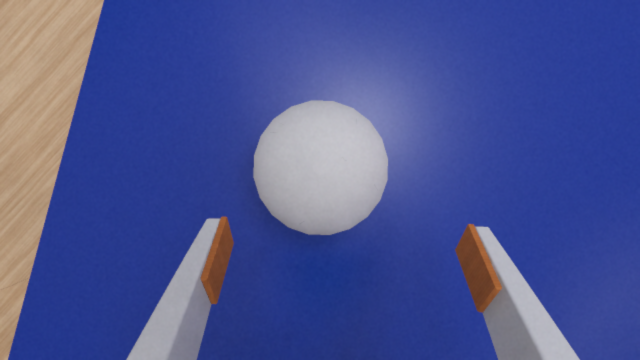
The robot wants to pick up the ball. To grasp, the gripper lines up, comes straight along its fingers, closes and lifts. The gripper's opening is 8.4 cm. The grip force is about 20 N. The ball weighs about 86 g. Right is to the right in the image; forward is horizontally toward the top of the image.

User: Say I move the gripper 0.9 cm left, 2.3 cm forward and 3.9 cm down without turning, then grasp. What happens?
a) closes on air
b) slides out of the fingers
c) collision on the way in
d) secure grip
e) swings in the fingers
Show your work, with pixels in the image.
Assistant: Open fingertips: (235, 167) and (407, 172)
Their height above the table: 3.4 cm
Way in: clear.
The fingers overlap it by 3.1 cm from their tips.
Width at the pads: 6.4 cm
Once gripped, the pads press on it head-on.
Weight: about 86 g
Center of mass: (320, 168)
The pads can hold that.
Answer: d
